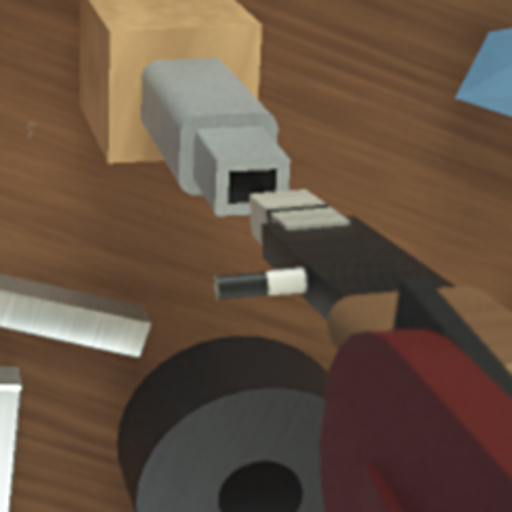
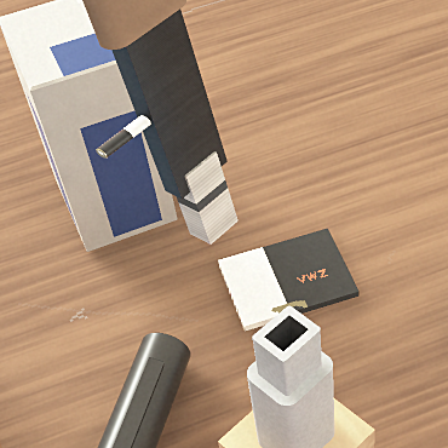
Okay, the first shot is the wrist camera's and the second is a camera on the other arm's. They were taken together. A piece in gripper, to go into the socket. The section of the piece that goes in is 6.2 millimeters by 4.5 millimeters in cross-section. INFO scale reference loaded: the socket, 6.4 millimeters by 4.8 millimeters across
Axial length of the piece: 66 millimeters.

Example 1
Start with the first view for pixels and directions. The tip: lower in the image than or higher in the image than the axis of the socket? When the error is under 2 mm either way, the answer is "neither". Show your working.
Tip at (277, 211), socket at (252, 186)
Gap along the axis ≈ 25.2 mm
Pushed straight in, it lands at (215, 129)
Its miss has a component of 58.1 px up in the image
Scale that way ≈ 7.15 px/mm
Offset = 58.1 / 7.15 = 8.1 mm
Answer: Higher

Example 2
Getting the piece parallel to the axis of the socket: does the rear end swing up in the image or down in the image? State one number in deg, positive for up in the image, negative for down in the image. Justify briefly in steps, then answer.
Tip at (277, 211)
30 mm back along its center line: (385, 300)
If it were straight, that would be at (389, 357)
The difference has a component of 55.5 px up in the image
At about 10.36 px/mm, that's 55.5 / 10.36 = 5.4 mm
Its rear end leans asin(5.4 / 30) = 10° that way, so its tip points down in the image
Answer: -10

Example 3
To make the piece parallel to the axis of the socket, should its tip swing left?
Yes
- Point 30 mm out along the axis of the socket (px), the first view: (336, 298)
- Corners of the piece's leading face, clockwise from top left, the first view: (248, 193), (304, 189), (307, 229), (250, 234)
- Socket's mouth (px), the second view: (286, 333)
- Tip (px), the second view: (214, 228)
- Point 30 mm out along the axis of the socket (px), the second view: (274, 214)
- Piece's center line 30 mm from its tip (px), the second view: (155, 56)
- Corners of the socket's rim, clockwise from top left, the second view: (263, 336), (289, 314), (308, 329), (283, 351)
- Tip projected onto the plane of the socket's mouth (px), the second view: (231, 325)
